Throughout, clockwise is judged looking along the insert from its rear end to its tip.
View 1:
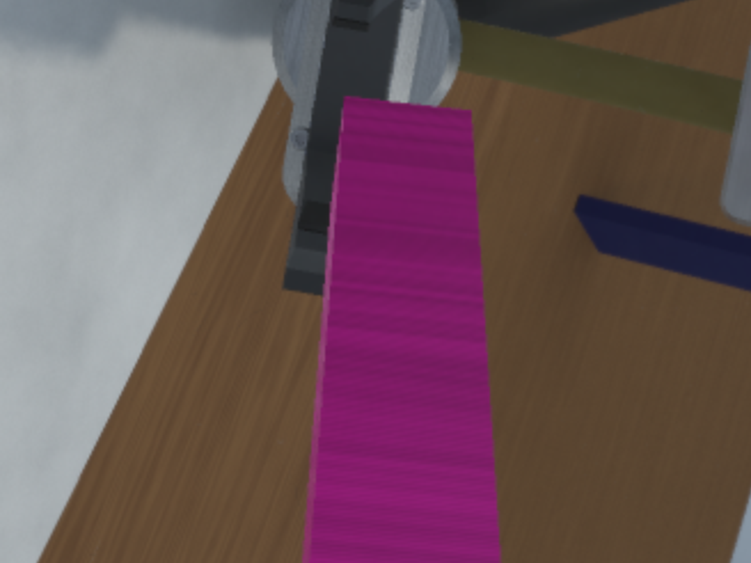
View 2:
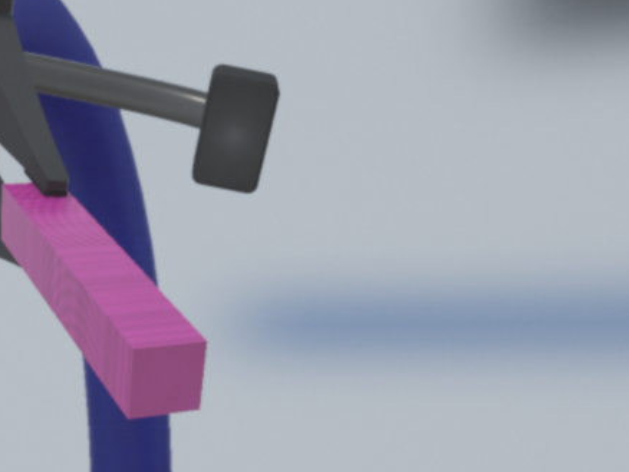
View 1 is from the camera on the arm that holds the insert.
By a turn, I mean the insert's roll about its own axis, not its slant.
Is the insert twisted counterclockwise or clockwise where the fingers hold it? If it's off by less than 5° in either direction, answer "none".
Clockwise
